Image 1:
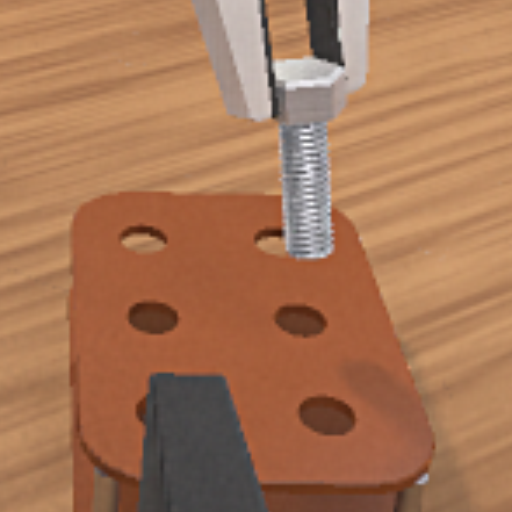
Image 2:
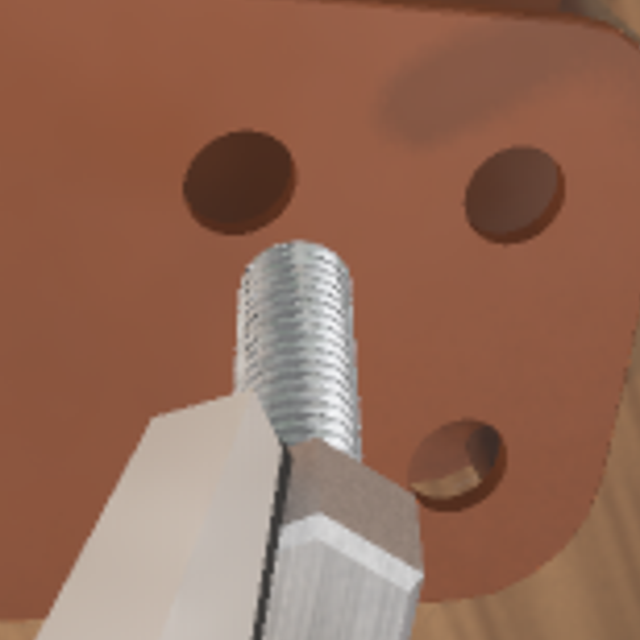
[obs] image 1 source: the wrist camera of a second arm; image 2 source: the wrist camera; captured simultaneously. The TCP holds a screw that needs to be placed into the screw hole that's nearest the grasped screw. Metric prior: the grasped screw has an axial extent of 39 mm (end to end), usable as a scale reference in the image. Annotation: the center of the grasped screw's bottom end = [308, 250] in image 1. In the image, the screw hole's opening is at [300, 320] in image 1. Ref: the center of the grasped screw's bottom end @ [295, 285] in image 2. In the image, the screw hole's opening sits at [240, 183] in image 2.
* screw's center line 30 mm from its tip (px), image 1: [302, 114]
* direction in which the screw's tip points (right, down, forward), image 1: [0.10, 0.96, 0.27]
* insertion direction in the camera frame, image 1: [-0.01, 0.91, 0.42]
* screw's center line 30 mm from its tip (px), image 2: [297, 530]
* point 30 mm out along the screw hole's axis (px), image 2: [299, 342]
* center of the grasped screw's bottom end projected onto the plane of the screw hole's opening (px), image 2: [257, 189]
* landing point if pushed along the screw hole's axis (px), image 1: [299, 325]

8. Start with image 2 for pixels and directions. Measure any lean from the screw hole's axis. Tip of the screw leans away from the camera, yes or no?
No

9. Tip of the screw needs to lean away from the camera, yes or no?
Yes

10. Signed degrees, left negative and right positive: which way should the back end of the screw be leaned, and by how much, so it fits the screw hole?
+12°

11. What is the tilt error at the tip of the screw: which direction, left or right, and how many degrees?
Right, 12°

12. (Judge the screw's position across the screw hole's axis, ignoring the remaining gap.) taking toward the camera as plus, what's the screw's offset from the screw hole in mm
-1.3 mm

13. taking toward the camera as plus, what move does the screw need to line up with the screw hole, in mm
+1.3 mm
